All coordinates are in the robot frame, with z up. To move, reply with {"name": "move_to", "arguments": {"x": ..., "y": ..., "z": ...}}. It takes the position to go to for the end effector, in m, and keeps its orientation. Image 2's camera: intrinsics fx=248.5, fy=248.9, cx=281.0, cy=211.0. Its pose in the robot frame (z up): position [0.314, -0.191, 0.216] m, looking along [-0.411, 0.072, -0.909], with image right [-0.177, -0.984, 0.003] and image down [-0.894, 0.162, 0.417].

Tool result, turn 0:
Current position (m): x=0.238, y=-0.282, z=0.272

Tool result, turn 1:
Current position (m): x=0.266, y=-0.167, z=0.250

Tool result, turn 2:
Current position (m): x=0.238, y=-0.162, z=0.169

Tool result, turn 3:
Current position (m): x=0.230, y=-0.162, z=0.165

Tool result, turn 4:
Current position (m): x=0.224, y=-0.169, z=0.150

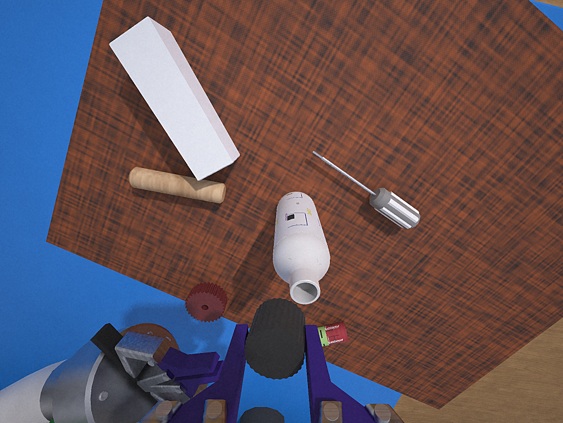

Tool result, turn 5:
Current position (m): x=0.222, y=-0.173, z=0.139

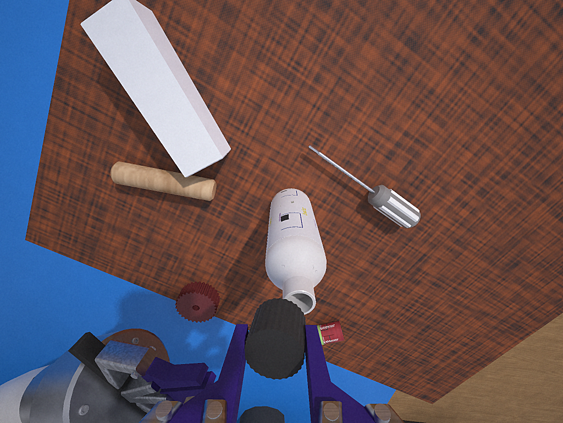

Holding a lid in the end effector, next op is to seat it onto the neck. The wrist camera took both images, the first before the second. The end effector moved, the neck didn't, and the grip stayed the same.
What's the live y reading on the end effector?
-0.173
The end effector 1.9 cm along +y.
{"name": "move_to", "arguments": {"x": 0.222, "y": -0.154, "z": 0.139}}
